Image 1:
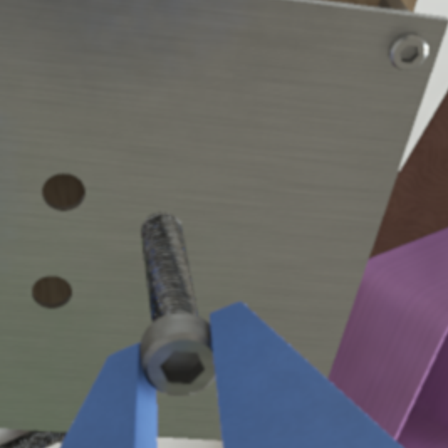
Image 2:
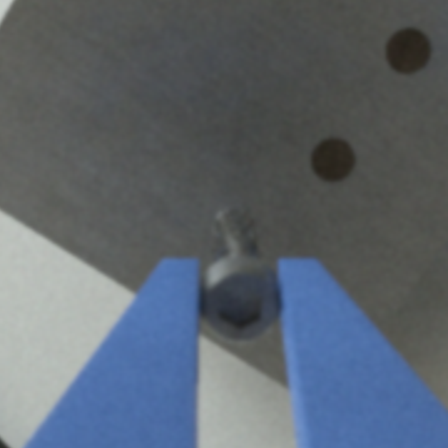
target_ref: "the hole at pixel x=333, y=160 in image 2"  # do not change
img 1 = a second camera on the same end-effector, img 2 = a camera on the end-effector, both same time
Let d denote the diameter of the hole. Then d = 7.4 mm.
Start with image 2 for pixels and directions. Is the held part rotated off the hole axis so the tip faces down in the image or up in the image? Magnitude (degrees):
up, 3 deg

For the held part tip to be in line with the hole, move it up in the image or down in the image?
up

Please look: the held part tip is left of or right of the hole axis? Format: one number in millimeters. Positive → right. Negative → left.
-17.2

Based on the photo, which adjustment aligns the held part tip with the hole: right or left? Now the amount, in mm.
right, 17.2 mm

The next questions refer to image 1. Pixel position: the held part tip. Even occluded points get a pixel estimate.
[161, 229]

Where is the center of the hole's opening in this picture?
[63, 192]

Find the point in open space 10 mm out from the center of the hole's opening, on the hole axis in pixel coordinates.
[64, 223]

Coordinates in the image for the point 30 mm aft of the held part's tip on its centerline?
[180, 355]

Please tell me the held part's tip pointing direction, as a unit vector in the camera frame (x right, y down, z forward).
[-0.07, -0.59, 0.81]

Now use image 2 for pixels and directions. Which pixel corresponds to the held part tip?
[233, 228]

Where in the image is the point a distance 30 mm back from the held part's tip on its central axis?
[240, 300]

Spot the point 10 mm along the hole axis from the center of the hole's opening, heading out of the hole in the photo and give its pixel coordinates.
[340, 170]

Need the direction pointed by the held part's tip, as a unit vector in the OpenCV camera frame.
[0.00, -0.32, 0.95]

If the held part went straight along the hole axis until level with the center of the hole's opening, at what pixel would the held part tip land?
[228, 187]

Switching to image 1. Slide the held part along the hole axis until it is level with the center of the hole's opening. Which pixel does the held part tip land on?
[144, 129]

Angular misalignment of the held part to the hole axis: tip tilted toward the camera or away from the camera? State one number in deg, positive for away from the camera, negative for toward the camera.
3

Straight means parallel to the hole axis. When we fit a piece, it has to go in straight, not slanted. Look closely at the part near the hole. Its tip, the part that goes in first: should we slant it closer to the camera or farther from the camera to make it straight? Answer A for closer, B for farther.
A

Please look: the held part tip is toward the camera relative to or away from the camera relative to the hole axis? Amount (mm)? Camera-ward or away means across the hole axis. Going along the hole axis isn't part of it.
toward, 10.4 mm
